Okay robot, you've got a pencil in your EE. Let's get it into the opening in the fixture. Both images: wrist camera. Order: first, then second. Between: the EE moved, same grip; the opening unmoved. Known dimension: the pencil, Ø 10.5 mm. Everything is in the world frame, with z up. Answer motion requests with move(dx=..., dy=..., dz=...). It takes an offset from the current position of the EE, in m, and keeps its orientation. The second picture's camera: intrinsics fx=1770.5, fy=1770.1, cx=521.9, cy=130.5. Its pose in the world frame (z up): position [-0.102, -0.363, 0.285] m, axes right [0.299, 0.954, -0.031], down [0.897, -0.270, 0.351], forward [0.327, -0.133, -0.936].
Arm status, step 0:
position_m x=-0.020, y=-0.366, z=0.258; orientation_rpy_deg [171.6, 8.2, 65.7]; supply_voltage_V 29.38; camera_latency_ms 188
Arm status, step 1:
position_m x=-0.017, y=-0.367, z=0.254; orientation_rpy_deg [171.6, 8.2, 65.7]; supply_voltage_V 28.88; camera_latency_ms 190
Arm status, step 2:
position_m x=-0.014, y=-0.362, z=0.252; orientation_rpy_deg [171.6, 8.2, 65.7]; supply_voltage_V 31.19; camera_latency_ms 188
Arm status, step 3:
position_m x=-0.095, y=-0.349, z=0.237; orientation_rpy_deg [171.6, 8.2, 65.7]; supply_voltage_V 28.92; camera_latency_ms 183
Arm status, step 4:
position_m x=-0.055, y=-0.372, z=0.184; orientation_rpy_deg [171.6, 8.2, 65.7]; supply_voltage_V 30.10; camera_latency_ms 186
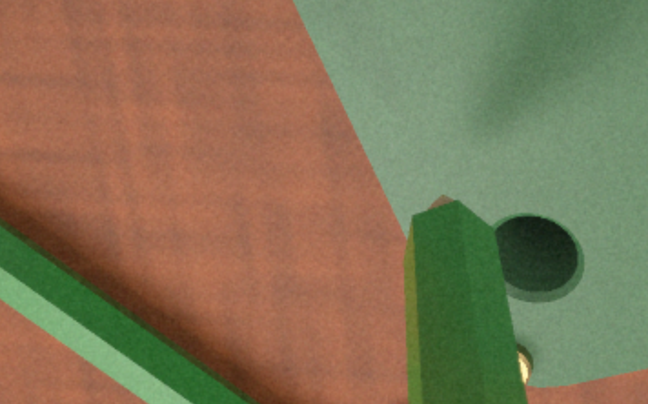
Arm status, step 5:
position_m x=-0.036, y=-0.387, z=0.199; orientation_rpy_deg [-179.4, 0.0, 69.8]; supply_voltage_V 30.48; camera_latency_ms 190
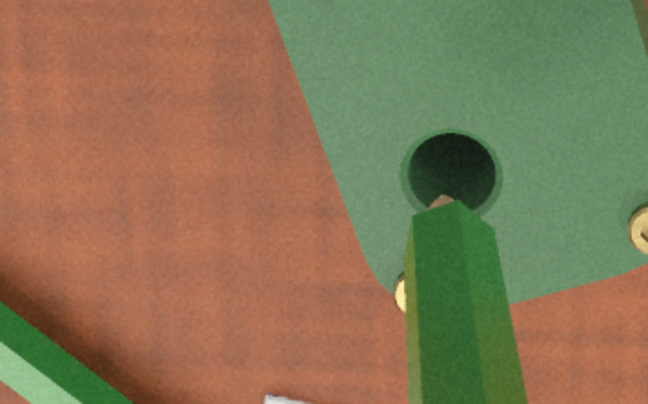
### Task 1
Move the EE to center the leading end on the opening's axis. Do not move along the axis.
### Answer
move(dx=0.004, dy=-0.001, dz=0.000)
